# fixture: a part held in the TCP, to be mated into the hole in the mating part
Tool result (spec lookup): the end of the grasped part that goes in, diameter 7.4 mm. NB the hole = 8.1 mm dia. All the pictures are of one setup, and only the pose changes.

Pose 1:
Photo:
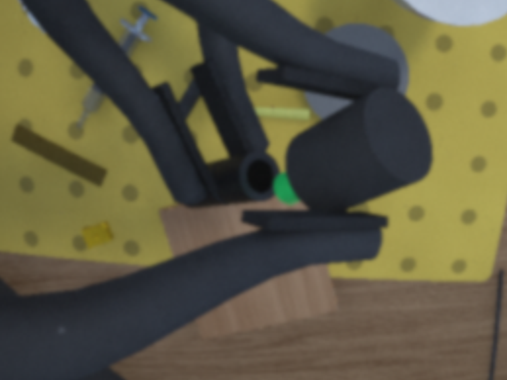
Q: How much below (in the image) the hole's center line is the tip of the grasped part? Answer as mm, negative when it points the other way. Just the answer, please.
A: +4
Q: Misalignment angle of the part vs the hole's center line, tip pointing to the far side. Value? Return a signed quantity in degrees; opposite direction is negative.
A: -3
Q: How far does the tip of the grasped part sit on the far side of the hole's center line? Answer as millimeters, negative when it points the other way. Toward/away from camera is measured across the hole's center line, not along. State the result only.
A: -1
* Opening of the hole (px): (260, 176)

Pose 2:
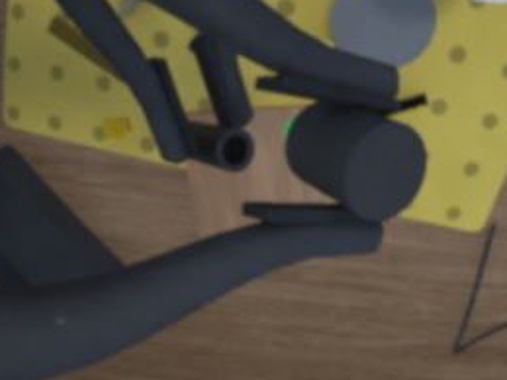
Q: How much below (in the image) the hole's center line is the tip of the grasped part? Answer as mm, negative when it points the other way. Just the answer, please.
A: -8
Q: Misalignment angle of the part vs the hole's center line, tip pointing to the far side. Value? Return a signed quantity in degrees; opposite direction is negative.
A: +5
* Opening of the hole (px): (235, 150)

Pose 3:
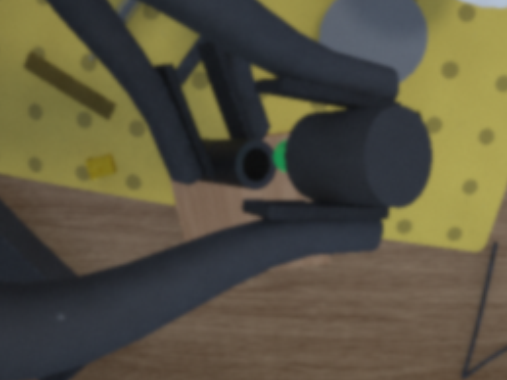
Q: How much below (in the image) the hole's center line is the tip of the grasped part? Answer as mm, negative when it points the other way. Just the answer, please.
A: -2
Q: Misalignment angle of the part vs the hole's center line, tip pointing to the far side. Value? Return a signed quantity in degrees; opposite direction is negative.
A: 0
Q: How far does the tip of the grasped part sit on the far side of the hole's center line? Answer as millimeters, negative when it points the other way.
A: +1
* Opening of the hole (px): (256, 164)

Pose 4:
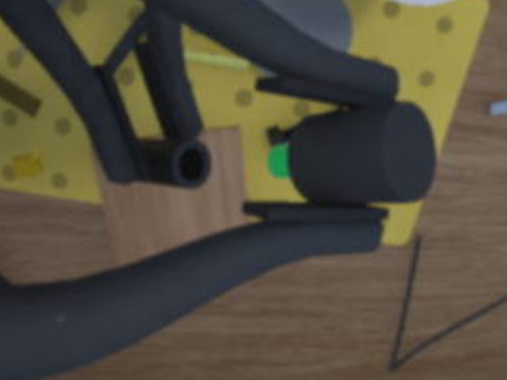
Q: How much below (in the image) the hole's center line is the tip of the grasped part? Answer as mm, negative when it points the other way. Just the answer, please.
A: -2
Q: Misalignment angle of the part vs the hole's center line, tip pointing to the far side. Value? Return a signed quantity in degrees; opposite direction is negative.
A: 0
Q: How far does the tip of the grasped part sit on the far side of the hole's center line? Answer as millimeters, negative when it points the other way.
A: +6
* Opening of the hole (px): (192, 164)

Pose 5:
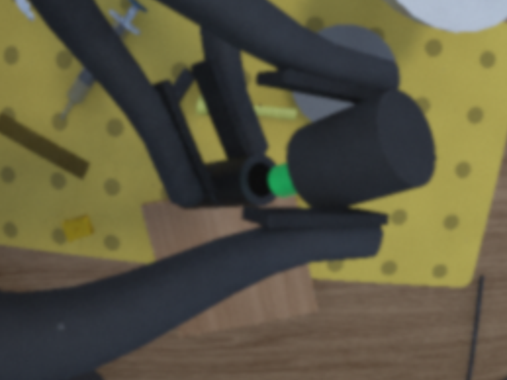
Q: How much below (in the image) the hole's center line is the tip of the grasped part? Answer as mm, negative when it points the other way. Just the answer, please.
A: +1
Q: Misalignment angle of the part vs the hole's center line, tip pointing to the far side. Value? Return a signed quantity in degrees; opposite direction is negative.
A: -5
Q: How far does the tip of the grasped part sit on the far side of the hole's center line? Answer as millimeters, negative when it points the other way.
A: -1
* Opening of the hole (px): (261, 179)

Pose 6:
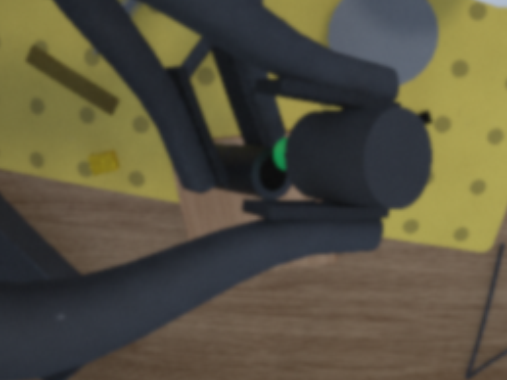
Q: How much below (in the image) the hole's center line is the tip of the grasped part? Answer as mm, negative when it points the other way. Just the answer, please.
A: -5
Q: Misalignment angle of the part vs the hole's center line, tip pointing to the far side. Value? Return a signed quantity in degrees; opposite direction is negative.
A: 0
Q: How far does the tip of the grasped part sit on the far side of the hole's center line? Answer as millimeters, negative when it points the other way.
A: +1
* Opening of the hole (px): (273, 173)
